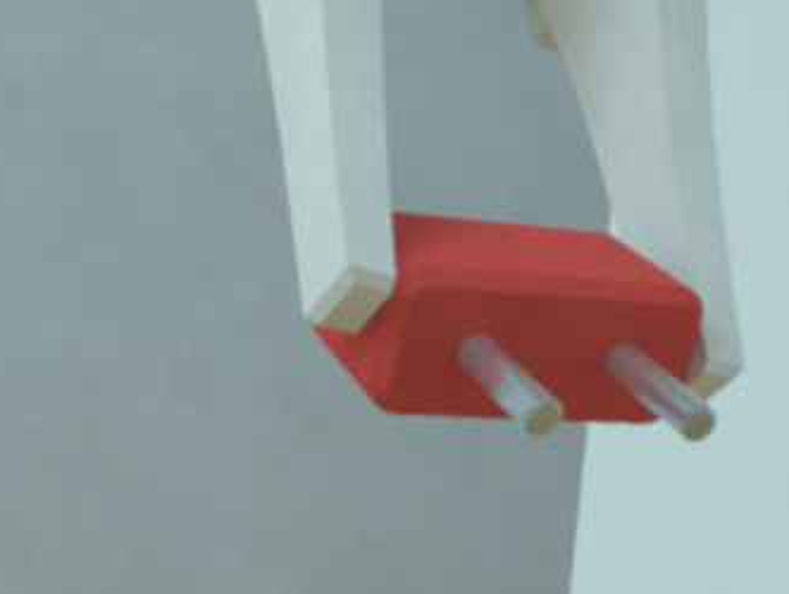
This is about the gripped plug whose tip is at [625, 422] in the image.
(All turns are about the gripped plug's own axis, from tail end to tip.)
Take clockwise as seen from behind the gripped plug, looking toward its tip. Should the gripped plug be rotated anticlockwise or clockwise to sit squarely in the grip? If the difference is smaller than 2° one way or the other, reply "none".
anticlockwise

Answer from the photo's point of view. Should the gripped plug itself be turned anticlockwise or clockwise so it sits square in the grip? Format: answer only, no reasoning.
clockwise
